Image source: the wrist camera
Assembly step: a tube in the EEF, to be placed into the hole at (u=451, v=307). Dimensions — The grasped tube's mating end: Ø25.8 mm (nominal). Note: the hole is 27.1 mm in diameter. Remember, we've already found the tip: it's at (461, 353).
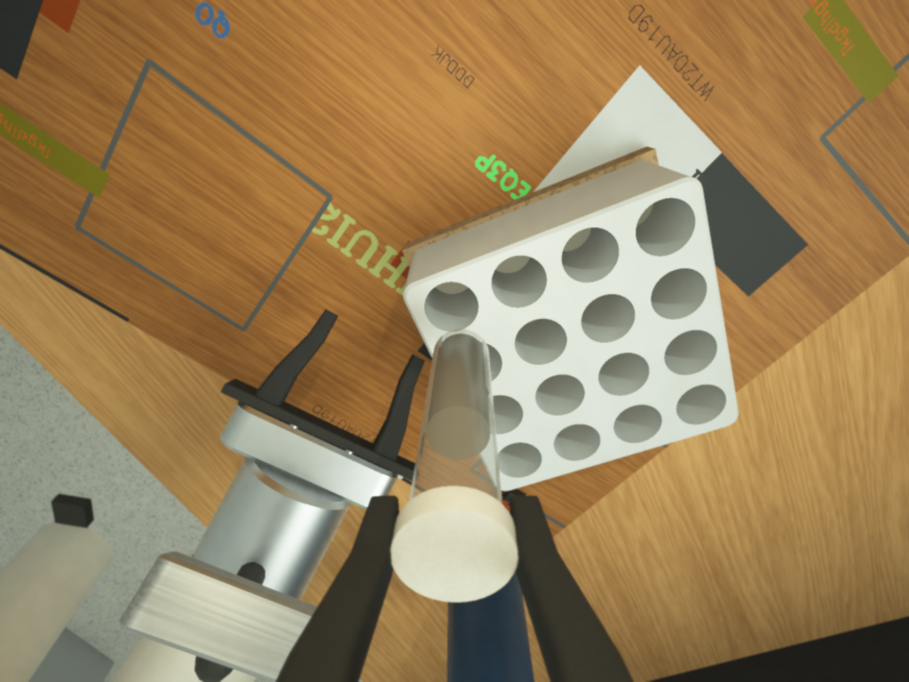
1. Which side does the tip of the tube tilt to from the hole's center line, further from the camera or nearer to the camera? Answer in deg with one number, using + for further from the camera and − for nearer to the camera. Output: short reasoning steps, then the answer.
If it were straight, the tube would be seen about 29° from end-on
It's seen about 25° from end-on
Its tail end leans 29 - 25 = 4° nearer to the camera, so its tip points further from the camera
=> 4
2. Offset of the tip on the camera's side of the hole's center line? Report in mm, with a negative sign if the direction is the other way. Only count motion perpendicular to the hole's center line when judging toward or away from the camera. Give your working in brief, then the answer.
Tip at (461, 353), hole at (451, 307)
Gap along the axis ≈ 24.3 mm
Pushed straight in, it lands at (460, 330)
Its miss has a component of 23.4 px further from the camera
Scale that way ≈ 1.81 px/mm
Offset = 23.4 / 1.81 = 12.9 mm
=> -12.9
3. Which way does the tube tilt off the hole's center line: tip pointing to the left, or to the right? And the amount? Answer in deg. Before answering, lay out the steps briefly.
Tip at (461, 353)
50 mm back along its center line: (459, 411)
If it were straight, that would be at (462, 418)
The difference has a component of 3.7 px to the left
At about 2.7 px/mm, that's 3.7 / 2.7 = 1.4 mm
Its tail end leans asin(1.4 / 50) = 2° that way, so its tip points to the right
=> 2° right
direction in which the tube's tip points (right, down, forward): [0.03, -0.40, 0.92]
